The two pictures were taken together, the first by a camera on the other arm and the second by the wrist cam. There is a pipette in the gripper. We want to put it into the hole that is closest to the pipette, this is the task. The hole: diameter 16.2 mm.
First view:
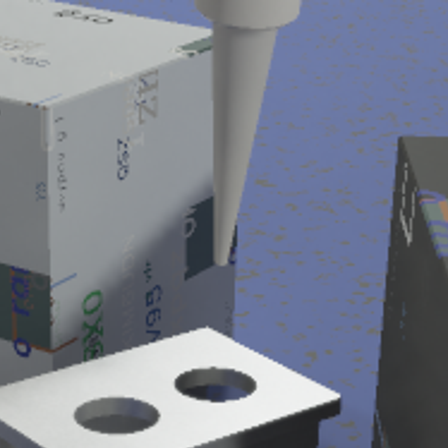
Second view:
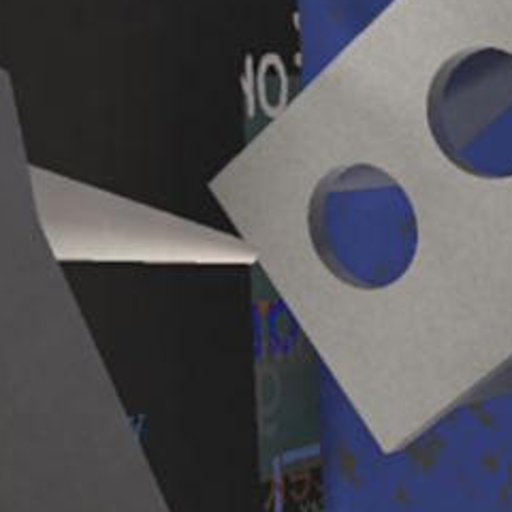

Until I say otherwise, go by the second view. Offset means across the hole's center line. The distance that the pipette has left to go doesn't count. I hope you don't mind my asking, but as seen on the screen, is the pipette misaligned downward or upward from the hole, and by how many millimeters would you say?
Downward, 1.6 mm
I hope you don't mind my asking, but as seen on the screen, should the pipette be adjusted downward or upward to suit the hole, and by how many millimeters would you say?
Upward, 1.6 mm
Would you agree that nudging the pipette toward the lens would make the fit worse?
No
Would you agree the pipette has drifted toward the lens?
No
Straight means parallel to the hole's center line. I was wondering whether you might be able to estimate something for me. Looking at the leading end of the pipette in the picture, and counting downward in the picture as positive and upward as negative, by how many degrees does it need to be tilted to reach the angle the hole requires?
-11°
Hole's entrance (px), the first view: [215, 384]
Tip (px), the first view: [220, 262]
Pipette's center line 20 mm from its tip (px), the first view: [230, 165]
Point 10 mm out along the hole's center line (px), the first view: [216, 336]
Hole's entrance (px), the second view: [361, 225]
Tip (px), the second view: [250, 253]
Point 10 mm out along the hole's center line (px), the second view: [318, 230]
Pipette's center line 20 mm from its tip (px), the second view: [138, 232]
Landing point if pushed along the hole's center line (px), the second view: [359, 238]
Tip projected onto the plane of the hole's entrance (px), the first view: [217, 380]
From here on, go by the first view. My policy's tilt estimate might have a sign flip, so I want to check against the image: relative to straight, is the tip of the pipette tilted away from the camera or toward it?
The tip is tilted away from the camera.
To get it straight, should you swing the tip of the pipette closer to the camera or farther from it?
closer
